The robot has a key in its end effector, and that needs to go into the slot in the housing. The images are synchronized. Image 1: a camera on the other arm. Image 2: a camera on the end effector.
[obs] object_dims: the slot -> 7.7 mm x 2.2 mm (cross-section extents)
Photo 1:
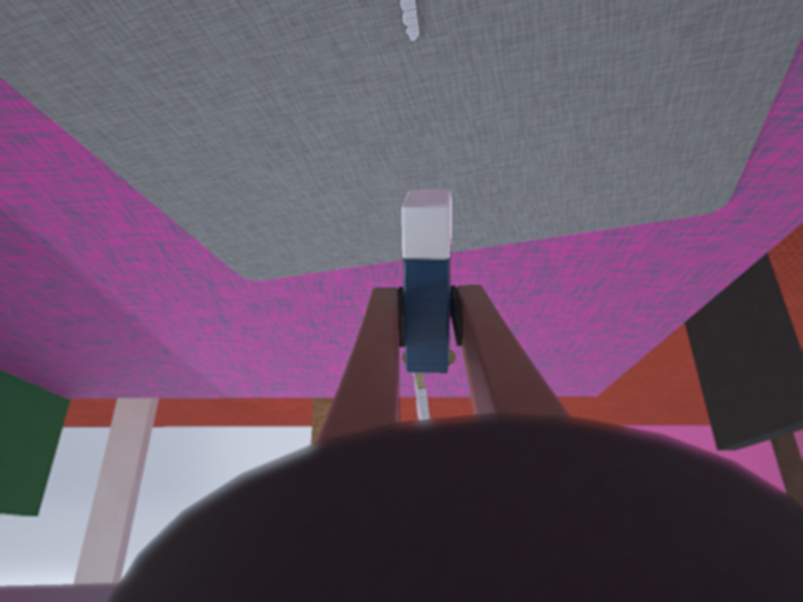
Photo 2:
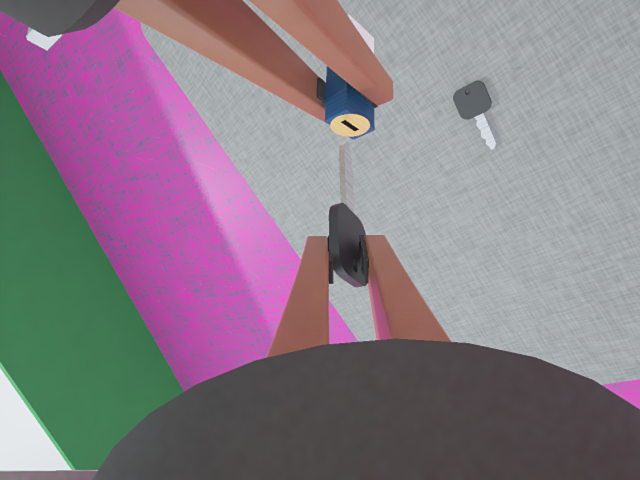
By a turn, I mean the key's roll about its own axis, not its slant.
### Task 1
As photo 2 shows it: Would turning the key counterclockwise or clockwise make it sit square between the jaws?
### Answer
Clockwise
